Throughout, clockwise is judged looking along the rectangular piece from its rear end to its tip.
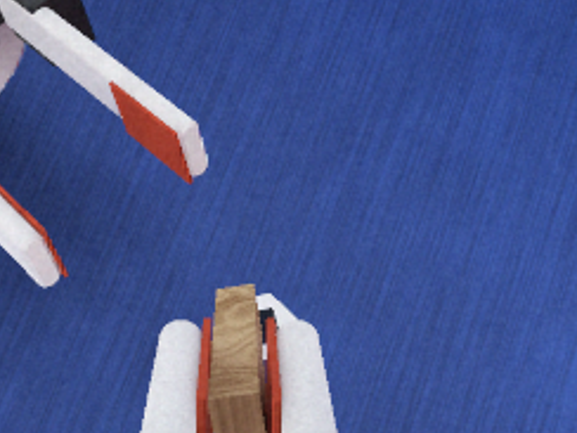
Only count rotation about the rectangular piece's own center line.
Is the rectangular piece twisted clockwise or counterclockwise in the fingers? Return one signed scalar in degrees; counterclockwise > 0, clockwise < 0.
9.4
